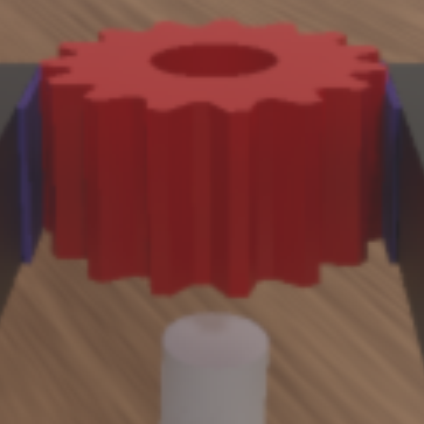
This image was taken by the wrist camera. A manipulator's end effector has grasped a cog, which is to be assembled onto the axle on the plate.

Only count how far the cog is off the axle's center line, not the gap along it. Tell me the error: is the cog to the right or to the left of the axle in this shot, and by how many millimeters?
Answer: To the left, 0.6 millimeters

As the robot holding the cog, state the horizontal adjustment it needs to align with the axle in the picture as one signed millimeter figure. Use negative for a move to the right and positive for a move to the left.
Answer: -0.6 mm

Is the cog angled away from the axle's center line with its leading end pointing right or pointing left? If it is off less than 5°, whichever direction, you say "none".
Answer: none

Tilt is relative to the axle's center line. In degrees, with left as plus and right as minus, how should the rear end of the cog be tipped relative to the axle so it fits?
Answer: -3°

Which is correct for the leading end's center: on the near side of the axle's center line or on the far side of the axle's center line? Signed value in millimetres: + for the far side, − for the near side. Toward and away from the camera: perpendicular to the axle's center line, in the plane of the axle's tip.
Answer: +1.0

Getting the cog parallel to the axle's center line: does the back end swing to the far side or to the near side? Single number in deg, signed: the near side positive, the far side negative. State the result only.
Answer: +4

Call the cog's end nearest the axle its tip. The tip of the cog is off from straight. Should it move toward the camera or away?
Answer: away

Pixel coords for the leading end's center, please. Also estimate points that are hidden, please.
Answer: [214, 226]

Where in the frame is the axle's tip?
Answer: [215, 339]

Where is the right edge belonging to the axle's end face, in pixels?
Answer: [268, 341]

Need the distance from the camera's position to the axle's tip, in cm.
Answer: 16.5 cm

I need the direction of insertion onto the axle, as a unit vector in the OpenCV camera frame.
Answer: [-0.04, 0.96, 0.27]

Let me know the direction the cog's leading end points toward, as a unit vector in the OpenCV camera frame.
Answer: [0.00, 0.98, 0.20]

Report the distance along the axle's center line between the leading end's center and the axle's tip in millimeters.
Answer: 13.6 mm

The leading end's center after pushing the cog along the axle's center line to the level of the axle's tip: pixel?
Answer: [210, 334]

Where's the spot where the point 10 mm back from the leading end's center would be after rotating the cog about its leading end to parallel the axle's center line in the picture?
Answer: [218, 143]
